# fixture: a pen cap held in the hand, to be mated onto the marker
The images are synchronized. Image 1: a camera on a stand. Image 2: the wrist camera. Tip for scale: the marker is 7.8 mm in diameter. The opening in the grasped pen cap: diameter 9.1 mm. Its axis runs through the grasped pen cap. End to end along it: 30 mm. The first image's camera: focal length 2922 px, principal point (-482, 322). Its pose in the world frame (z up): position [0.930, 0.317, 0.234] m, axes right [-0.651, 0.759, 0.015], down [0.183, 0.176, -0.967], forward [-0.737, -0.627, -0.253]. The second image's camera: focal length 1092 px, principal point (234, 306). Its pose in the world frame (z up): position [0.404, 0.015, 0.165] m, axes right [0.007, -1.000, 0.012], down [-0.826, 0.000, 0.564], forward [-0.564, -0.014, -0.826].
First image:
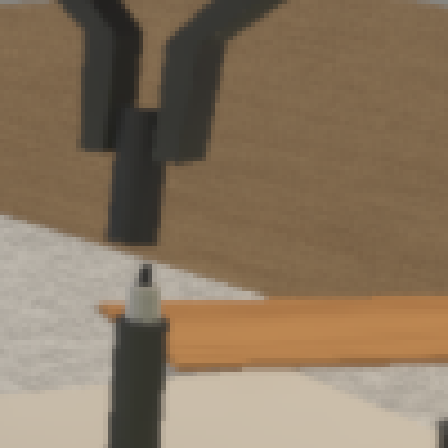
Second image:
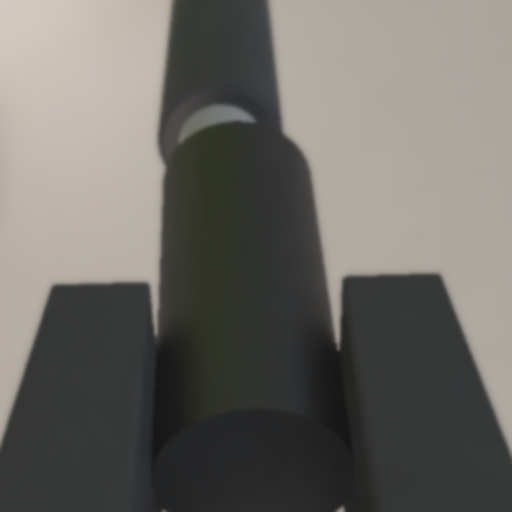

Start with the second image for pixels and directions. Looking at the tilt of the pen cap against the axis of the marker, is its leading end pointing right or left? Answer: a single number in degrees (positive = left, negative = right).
1
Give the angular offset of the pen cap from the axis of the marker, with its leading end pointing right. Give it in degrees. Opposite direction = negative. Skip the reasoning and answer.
-1
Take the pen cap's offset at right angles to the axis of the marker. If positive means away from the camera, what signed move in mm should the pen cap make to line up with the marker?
+5 mm
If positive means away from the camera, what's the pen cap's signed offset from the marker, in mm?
-5 mm
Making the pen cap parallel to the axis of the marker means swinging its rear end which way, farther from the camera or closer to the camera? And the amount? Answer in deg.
Closer, 6°
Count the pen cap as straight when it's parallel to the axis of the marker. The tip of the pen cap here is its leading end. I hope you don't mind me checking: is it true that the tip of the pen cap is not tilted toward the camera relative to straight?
No
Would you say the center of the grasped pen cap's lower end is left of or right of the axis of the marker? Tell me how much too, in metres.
Right, 0.001 m
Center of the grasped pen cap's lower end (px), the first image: (131, 243)
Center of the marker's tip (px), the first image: (146, 264)
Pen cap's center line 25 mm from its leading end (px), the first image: (143, 130)
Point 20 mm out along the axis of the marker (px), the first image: (152, 176)
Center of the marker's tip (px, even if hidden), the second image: (220, 207)
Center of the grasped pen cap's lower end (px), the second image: (237, 183)
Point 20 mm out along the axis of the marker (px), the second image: (221, 349)
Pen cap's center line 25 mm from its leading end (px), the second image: (250, 419)
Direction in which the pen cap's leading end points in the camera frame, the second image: [-0.03, -0.65, 0.76]
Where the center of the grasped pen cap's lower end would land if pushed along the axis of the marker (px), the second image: (236, 152)
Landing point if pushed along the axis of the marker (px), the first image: (129, 267)
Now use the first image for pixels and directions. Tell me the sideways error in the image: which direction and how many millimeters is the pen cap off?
Left, 4 mm
